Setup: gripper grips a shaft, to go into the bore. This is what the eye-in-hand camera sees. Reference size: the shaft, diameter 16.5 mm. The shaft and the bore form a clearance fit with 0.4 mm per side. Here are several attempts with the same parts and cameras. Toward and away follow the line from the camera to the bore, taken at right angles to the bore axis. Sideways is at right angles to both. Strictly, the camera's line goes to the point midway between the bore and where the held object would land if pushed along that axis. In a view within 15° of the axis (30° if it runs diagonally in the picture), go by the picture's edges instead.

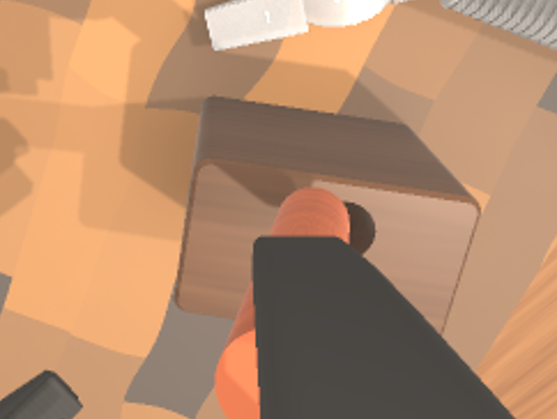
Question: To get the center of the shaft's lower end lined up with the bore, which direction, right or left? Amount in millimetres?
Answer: Right, 5.8 mm

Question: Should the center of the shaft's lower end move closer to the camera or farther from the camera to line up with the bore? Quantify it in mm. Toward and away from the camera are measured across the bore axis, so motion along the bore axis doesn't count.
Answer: Farther, 12.9 mm

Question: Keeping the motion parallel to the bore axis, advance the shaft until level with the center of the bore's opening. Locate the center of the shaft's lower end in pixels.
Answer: (305, 195)

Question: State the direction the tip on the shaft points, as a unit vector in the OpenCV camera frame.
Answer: [0.25, -0.17, 0.95]

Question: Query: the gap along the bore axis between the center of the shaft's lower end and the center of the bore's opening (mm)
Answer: 15.5 mm

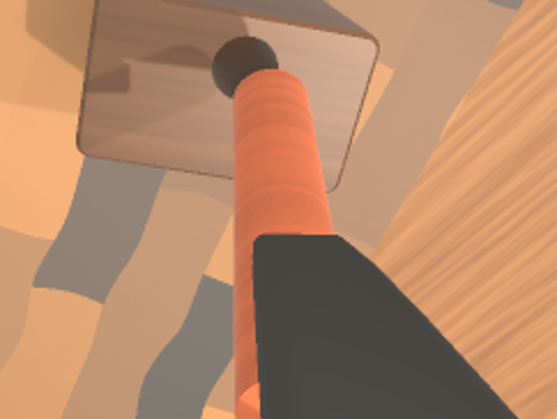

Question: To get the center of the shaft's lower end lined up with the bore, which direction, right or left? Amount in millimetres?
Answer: Left, 1.8 mm

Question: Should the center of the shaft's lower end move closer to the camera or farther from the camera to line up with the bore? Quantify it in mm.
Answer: Closer, 1.1 mm

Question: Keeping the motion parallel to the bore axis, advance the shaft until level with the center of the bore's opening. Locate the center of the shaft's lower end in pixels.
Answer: (253, 69)

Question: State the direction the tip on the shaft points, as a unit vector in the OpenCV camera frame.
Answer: [0.07, -0.58, 0.81]

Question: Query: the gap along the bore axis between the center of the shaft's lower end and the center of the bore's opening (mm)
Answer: 27.5 mm

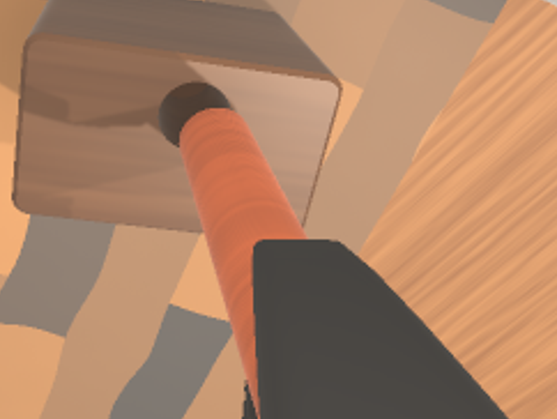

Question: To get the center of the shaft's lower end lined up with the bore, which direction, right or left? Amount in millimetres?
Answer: Left, 3.0 mm

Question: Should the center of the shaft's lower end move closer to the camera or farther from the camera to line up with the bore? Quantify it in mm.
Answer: Closer, 4.2 mm

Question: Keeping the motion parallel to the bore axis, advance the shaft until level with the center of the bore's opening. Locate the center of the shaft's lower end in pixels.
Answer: (211, 129)

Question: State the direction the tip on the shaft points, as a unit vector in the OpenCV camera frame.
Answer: [-0.13, -0.45, 0.88]

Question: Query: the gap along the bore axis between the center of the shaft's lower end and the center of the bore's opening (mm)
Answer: 6.7 mm

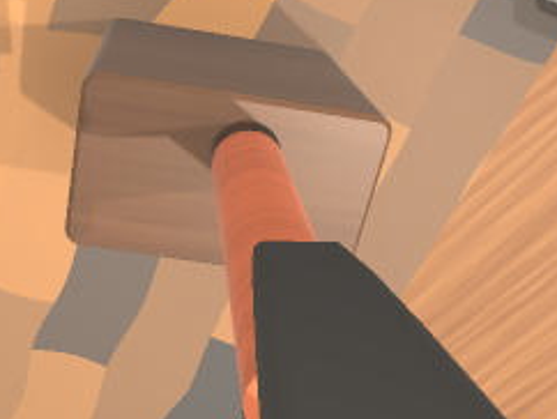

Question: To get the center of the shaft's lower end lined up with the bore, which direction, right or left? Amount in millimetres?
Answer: 0.0 mm

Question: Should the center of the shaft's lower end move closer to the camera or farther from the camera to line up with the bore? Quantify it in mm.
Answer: 0.0 mm

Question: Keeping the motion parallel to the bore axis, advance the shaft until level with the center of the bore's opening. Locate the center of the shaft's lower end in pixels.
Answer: (245, 154)

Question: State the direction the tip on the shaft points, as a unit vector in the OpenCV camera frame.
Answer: [0.00, -0.38, 0.93]

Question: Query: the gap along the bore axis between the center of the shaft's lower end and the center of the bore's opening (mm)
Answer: 5.5 mm

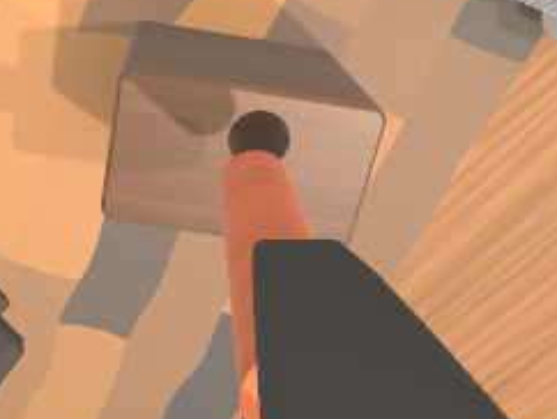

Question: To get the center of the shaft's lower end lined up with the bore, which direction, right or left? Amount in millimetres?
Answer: Right, 4.1 mm

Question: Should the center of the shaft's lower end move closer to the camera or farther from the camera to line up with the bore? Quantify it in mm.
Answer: Farther, 1.8 mm

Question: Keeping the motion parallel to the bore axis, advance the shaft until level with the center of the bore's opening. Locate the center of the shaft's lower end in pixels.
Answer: (242, 138)

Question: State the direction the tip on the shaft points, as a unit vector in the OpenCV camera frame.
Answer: [0.03, -0.31, 0.95]

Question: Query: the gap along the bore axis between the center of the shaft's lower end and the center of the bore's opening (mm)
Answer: 29.4 mm

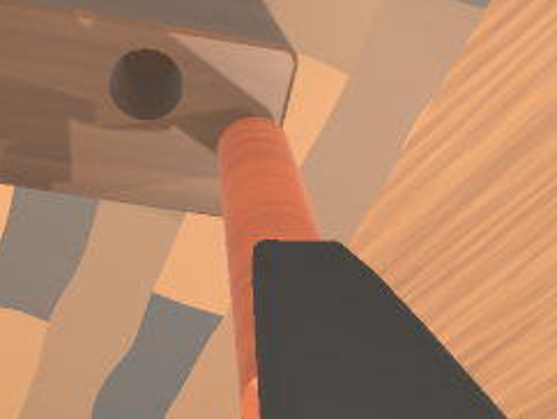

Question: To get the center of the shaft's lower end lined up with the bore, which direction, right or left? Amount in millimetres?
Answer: Left, 23.6 mm

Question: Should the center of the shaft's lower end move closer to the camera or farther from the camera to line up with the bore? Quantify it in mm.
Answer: Closer, 15.3 mm

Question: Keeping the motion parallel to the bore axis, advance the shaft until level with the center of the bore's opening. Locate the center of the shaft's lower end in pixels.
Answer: (250, 139)

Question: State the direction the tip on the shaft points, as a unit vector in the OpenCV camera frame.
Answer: [0.02, -0.42, 0.91]

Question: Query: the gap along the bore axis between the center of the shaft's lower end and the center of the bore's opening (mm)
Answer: 6.6 mm
